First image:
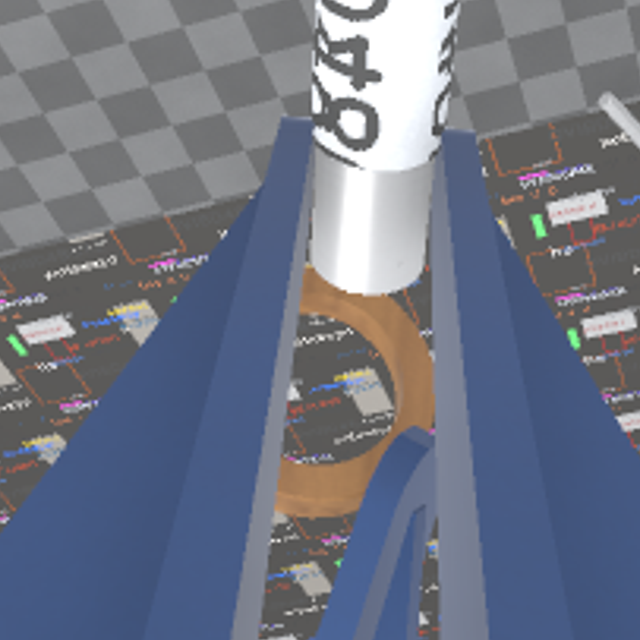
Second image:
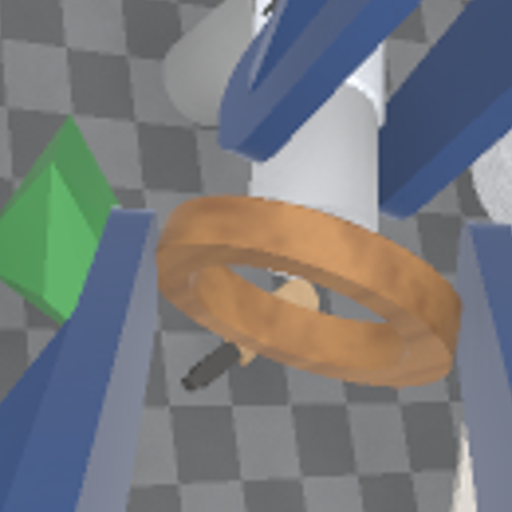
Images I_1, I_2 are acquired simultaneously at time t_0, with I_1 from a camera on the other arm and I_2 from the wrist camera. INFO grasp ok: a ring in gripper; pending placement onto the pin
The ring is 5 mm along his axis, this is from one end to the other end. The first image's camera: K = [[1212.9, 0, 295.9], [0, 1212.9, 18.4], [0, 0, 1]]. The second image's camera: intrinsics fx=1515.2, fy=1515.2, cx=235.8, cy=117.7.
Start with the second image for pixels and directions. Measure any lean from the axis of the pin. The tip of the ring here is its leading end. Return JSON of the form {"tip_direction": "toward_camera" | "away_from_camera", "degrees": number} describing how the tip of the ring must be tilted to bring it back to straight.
{"tip_direction": "away_from_camera", "degrees": 14}
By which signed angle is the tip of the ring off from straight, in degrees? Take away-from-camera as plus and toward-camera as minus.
-14°
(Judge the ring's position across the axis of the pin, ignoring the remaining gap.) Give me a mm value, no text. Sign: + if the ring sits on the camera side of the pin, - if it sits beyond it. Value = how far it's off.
11.1
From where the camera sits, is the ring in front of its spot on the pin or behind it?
in front
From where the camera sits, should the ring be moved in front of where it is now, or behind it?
behind
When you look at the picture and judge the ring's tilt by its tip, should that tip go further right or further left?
The tip should go further left.
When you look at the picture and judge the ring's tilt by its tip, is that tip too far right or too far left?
The tip is too far right.
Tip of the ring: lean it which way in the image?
Left
